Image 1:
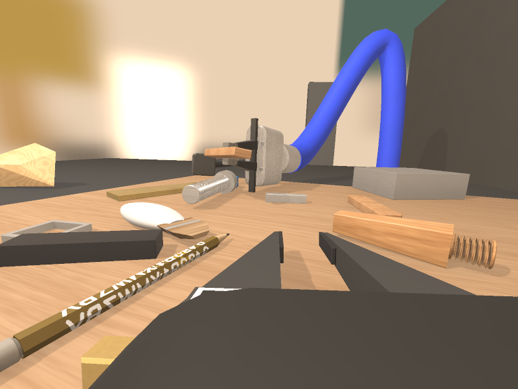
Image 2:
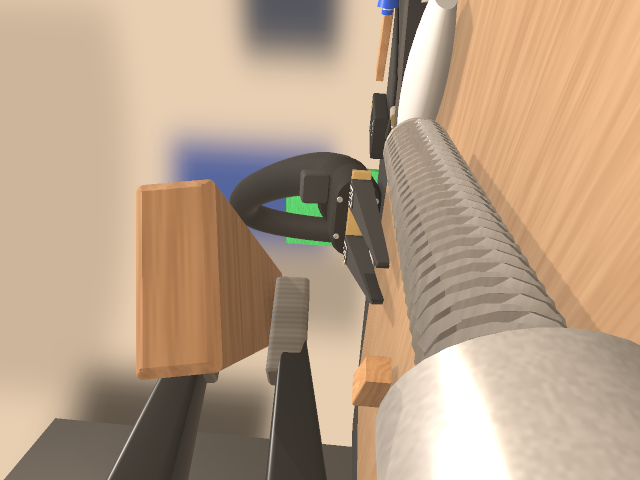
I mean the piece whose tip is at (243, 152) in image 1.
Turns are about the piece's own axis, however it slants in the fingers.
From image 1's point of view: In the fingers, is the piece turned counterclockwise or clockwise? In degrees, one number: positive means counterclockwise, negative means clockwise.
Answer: -7
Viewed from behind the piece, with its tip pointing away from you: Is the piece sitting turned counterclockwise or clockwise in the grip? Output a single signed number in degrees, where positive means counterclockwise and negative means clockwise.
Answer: 7
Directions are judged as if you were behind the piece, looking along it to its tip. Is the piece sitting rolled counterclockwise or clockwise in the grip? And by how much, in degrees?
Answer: Counterclockwise, 7 degrees
